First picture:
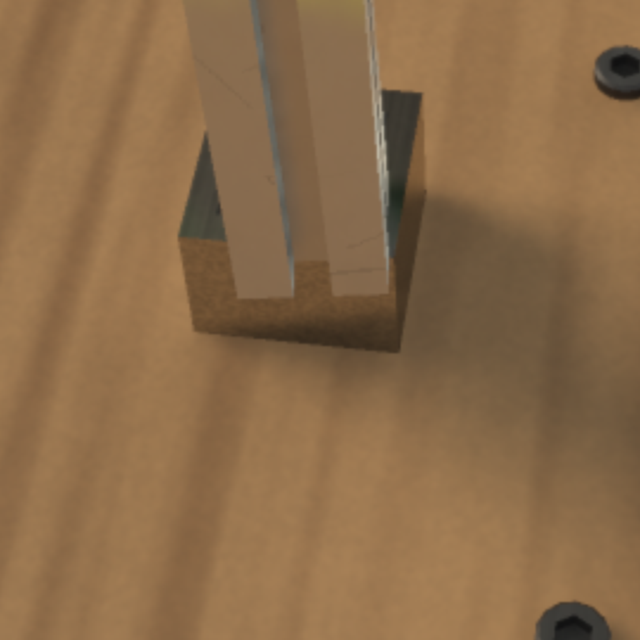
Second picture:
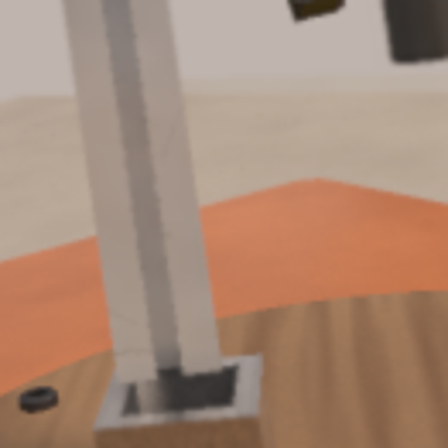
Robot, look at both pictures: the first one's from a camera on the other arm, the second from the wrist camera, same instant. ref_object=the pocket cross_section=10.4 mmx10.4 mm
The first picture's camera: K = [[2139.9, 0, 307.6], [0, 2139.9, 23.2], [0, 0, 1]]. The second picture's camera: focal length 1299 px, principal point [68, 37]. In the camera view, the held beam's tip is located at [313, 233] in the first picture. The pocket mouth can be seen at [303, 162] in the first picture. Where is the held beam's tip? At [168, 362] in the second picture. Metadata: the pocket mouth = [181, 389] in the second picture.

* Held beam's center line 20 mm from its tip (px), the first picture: [289, 46]
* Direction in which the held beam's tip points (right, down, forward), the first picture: [0.07, 0.64, 0.77]
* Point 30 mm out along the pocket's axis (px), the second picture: [131, 78]
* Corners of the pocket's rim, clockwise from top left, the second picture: [134, 374], [239, 364], [233, 406], [120, 416]
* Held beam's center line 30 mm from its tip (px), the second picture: [124, 63]
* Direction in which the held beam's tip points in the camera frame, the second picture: [0.15, 0.99, 0.03]
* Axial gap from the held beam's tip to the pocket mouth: 0.5 mm
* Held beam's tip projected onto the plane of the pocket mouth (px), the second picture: [168, 366]
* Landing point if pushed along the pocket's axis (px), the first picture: [314, 237]

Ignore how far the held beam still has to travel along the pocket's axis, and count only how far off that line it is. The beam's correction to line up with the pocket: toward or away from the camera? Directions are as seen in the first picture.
Away

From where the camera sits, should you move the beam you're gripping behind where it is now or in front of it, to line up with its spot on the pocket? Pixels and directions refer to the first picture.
Behind

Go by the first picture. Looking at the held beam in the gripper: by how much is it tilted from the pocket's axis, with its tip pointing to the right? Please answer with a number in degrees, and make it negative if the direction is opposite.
+1

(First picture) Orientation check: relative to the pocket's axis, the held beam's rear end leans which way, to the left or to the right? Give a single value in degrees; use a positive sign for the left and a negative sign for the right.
+1

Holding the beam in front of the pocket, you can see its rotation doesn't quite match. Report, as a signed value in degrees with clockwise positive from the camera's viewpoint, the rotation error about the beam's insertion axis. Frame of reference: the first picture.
-9 degrees

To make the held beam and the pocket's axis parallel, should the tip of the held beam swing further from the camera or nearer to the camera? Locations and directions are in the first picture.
Nearer

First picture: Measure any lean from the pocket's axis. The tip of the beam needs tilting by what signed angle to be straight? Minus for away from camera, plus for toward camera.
+4°

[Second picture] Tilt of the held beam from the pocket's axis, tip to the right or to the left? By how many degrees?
Left, 1°

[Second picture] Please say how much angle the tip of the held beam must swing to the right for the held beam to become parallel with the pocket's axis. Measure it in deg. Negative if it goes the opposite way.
+1
